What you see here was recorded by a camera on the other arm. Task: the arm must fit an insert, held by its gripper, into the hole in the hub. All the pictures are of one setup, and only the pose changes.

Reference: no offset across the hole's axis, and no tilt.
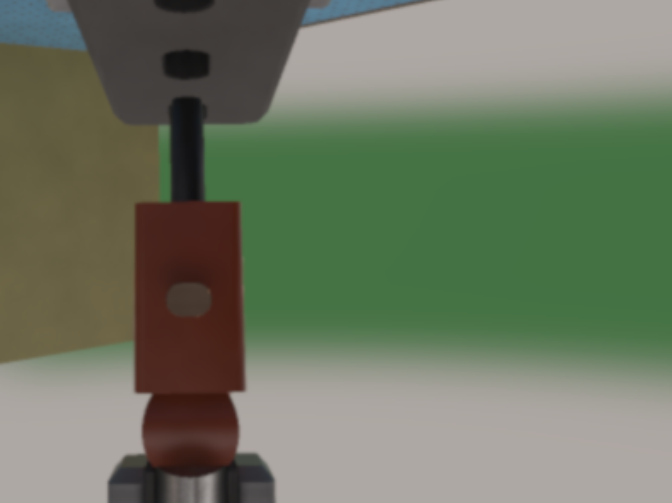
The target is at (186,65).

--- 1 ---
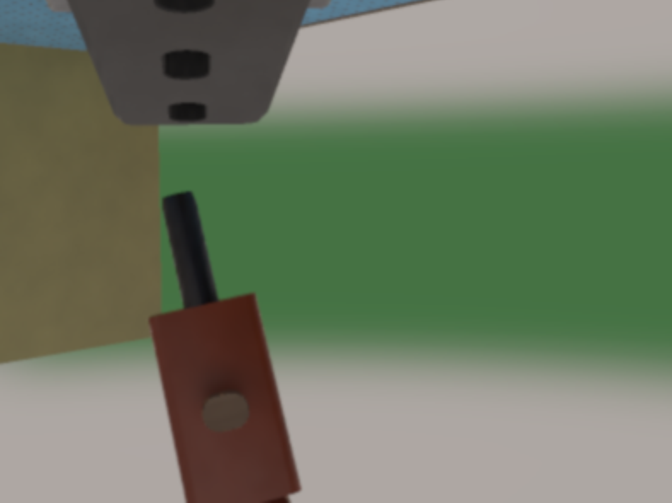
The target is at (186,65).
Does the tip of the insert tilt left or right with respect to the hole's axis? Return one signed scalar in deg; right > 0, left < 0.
-12
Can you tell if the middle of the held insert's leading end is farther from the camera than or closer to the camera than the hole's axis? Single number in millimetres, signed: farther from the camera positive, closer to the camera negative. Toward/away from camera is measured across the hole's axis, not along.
-1.4
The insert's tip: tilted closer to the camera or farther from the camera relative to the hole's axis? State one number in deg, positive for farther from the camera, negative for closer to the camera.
-1
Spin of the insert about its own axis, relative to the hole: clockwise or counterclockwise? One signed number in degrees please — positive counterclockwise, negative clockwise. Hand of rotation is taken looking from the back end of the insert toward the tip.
0
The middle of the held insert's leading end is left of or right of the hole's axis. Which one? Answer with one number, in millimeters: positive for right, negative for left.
-1.9

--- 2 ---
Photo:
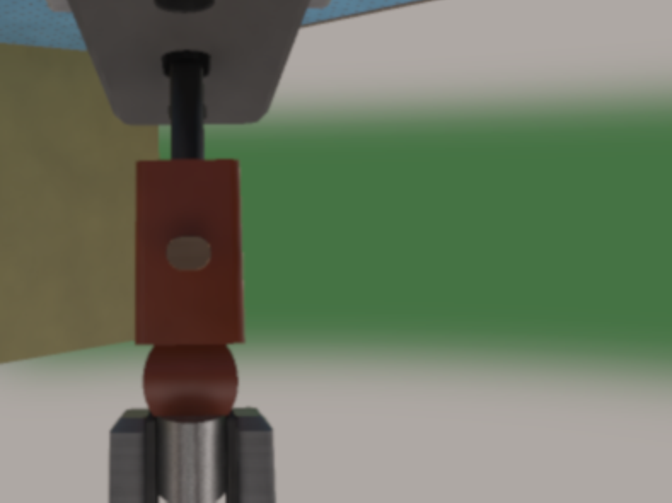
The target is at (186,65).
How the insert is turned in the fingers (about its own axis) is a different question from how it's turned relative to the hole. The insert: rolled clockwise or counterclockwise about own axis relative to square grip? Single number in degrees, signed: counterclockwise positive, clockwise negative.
0
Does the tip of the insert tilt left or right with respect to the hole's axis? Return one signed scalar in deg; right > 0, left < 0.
0
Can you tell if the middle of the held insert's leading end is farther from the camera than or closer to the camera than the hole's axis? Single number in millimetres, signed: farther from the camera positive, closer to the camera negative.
0.6
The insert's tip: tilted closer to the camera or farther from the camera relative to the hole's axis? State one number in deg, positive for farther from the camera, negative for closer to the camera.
0
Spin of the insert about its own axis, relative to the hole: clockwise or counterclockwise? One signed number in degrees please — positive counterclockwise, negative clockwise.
0
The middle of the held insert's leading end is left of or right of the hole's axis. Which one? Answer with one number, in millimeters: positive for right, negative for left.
0.0

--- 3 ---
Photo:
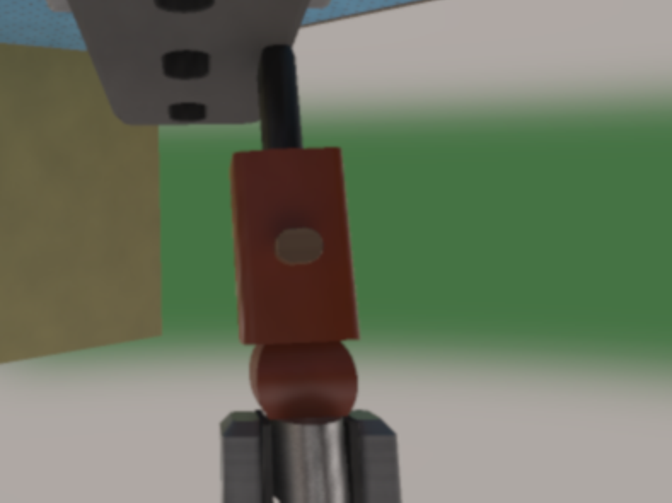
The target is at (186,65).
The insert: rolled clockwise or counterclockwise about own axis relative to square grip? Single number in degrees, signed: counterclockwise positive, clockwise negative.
0
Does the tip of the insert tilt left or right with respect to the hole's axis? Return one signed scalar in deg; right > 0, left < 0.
-2
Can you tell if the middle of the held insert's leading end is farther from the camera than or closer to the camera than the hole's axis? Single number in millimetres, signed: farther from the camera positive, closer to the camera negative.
-4.8
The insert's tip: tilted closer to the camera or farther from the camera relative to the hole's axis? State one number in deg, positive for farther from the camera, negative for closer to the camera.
1
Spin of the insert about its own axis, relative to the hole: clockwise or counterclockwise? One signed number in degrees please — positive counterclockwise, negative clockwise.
0
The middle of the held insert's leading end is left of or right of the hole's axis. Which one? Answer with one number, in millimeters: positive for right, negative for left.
16.4

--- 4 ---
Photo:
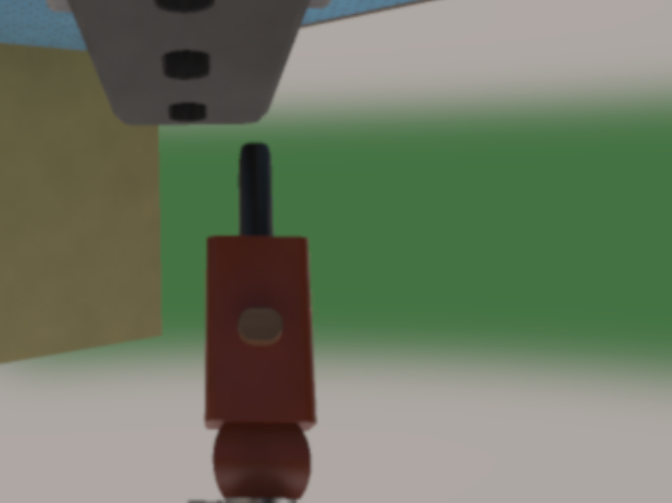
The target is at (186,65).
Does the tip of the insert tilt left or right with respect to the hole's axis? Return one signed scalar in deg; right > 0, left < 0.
1
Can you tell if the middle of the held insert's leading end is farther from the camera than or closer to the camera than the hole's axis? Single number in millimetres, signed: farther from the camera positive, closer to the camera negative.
12.0
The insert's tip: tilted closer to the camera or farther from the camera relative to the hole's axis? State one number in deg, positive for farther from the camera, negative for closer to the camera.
12
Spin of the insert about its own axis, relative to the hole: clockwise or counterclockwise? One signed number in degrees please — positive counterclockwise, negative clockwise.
2
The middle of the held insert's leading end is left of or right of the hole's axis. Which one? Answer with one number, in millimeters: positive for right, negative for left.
12.6

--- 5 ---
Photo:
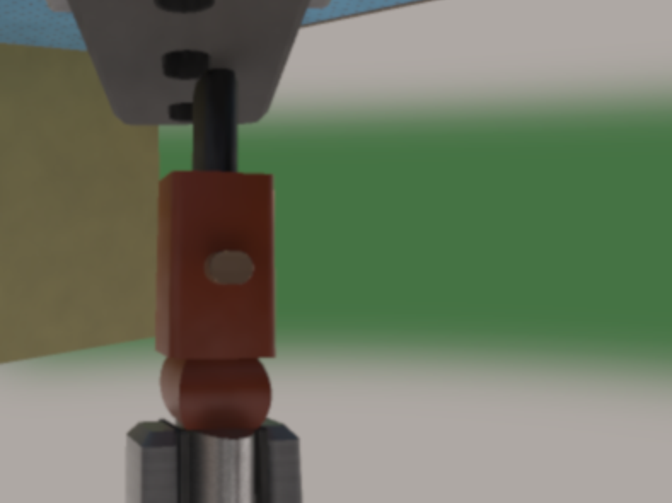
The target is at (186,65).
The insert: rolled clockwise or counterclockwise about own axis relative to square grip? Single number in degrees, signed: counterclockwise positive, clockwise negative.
3
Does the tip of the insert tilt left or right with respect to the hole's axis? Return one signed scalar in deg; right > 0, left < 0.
2
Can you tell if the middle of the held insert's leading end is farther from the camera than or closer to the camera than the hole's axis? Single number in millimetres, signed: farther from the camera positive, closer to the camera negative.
-0.1
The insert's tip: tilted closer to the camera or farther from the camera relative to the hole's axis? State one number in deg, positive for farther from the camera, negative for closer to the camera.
-2
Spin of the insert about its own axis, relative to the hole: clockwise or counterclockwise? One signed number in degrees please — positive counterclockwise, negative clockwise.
-11
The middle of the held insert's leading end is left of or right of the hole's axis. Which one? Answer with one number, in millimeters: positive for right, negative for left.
5.3
